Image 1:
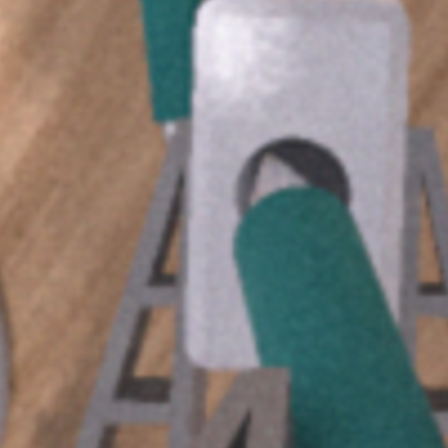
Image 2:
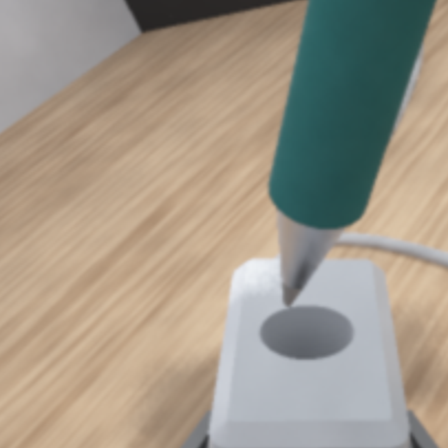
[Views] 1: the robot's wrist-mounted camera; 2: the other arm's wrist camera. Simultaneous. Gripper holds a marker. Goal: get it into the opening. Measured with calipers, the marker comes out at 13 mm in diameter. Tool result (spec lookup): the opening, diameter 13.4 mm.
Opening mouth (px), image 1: (293, 194)
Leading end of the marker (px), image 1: (268, 158)
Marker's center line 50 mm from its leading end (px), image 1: (342, 388)
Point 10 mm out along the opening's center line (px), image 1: (288, 208)
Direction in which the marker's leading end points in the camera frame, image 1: [-0.21, -0.33, 0.92]
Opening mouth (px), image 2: (307, 331)
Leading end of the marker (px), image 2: (287, 303)
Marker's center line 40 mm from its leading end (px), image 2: (350, 75)
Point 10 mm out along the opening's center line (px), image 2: (306, 270)
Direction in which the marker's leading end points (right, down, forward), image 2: [-0.21, 0.71, 0.68]
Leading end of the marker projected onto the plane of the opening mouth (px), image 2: (287, 314)
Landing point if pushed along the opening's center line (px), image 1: (269, 156)

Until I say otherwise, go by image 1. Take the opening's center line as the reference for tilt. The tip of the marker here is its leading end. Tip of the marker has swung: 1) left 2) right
1

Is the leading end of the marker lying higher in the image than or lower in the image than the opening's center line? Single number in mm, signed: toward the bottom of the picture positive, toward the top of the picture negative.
-4.4

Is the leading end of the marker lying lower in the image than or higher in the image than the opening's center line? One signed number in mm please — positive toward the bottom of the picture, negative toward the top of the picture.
-4.4

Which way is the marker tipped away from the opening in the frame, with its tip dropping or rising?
rising

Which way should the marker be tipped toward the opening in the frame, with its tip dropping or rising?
dropping

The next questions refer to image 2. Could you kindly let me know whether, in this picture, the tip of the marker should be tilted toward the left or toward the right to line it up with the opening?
The tip should be tilted toward the right.

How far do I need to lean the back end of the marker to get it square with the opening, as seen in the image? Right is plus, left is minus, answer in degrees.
-11.1°
